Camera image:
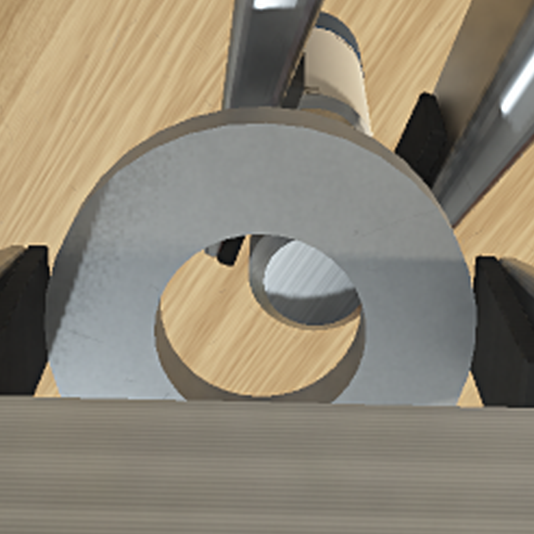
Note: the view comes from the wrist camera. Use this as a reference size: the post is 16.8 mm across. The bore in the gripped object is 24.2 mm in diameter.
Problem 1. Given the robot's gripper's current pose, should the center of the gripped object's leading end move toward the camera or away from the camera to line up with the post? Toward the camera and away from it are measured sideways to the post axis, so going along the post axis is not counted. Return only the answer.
Toward
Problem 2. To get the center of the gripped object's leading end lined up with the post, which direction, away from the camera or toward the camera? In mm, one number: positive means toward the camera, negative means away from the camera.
1.1
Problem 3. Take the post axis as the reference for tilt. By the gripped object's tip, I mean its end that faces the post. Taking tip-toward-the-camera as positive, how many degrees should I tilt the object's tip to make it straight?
9 degrees
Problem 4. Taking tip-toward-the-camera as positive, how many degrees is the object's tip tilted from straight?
-9 degrees
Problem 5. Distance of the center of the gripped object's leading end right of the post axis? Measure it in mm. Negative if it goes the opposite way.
-6.7
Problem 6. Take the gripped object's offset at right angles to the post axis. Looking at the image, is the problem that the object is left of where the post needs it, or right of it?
It's left of it.
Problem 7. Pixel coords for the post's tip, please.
x=316, y=282
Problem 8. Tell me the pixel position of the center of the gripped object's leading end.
x=260, y=306
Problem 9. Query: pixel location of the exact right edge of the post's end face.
x=368, y=281
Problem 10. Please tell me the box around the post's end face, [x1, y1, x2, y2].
[264, 236, 367, 325]
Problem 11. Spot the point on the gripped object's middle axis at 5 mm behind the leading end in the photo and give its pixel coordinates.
x=260, y=323
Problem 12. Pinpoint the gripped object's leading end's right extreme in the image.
x=464, y=305
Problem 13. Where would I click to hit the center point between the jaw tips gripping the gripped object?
x=260, y=302
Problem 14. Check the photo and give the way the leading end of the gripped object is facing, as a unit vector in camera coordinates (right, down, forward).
[0.01, -0.36, 0.93]
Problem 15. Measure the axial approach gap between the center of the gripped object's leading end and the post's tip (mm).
3.9 mm
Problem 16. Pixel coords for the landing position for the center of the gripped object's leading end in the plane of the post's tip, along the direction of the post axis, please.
x=261, y=289
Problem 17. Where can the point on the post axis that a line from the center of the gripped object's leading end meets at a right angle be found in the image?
x=316, y=298
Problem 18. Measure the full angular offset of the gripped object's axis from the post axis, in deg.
9°
